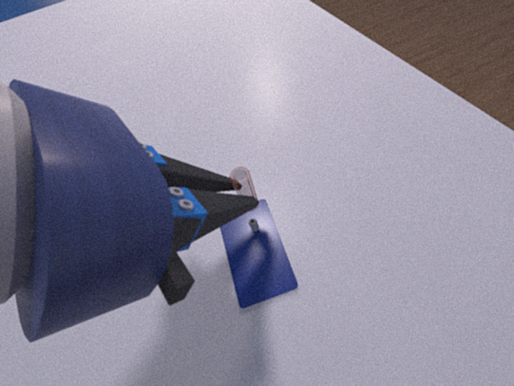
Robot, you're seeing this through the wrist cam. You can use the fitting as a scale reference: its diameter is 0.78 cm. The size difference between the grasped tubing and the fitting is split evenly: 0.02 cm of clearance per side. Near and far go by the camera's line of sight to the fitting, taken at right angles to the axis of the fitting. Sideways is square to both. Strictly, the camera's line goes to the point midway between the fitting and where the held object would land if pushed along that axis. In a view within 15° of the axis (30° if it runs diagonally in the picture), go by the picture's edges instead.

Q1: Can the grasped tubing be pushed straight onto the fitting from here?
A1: Not yet. Tilt the grasped tubing's top 4.7 deg toward the viewer, pivoting on its leading end. Move the grasped tubing 4.2 mm to the left and 3.3 mm toward the viewer. Then push it straight on.
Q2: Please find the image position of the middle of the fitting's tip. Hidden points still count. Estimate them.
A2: (252, 220)
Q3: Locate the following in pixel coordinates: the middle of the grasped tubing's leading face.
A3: (250, 204)
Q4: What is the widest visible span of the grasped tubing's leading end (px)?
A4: 16 px
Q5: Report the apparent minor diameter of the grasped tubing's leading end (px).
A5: 14 px
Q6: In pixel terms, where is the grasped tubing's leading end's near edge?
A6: (253, 211)
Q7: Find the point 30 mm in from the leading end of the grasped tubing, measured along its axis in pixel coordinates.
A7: (242, 182)
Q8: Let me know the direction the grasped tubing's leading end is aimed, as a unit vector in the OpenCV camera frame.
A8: [0.14, 0.53, 0.84]
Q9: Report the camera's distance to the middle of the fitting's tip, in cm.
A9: 18.4 cm
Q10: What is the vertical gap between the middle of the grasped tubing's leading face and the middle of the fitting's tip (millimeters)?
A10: 23.3 mm
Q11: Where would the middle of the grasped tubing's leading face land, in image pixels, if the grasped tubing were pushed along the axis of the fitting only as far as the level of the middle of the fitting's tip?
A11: (255, 215)
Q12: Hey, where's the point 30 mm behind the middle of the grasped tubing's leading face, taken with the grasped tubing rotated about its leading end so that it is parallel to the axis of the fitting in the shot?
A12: (243, 185)
